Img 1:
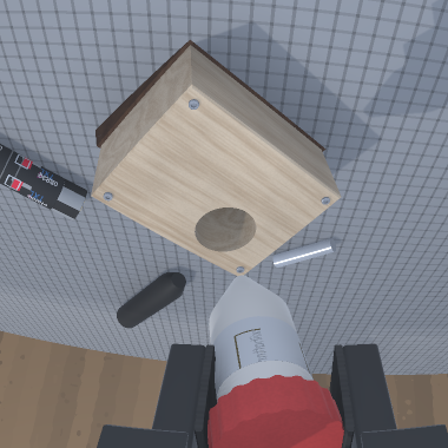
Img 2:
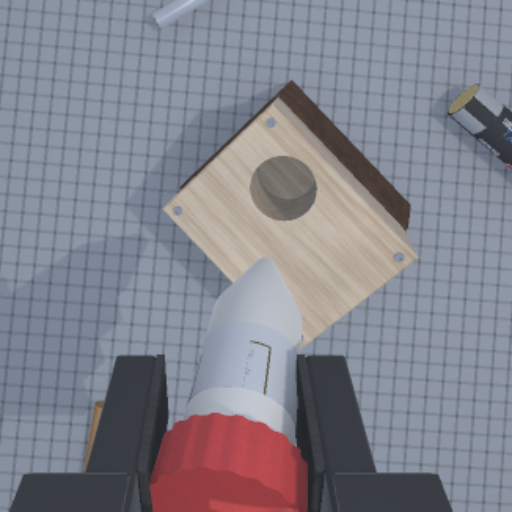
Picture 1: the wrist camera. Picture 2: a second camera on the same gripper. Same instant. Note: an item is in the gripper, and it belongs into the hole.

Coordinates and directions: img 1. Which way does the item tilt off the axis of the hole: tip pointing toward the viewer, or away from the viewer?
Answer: away
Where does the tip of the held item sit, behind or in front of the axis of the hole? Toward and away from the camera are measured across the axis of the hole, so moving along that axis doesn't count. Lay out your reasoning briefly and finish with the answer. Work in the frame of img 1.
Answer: Img 1: tip at (241, 282), hole at (225, 230)
Img 2: tip at (265, 265), hole at (283, 188)
Let g be the gap along the axis, d the offset away from img 1's camera, and s the offset to the right in img 1
s ≈ 3.4 mm
In img 1 it looks 19.9 mm out along the axis: 0.7 g + 0.71 d - 0.01 s = 19.9
In img 2 it looks 26.5 mm out along the axis: 0.26 g - 0.93 d + 0.25 s = 26.5
Solving: g = 44.0 mm, d = -15.3 mm
So: in front
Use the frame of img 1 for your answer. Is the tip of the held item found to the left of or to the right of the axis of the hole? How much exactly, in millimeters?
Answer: right, 3.4 mm
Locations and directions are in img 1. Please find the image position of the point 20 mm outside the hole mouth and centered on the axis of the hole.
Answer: (230, 263)
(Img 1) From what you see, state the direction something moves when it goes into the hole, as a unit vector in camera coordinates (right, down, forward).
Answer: [-0.17, -0.58, 0.80]
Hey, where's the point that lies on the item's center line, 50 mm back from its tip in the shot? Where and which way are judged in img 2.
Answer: (244, 396)
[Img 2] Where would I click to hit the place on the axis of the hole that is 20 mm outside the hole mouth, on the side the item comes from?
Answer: (279, 201)
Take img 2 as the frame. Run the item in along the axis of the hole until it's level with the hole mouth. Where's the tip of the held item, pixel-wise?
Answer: (275, 224)
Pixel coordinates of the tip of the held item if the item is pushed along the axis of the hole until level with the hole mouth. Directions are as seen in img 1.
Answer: (229, 204)
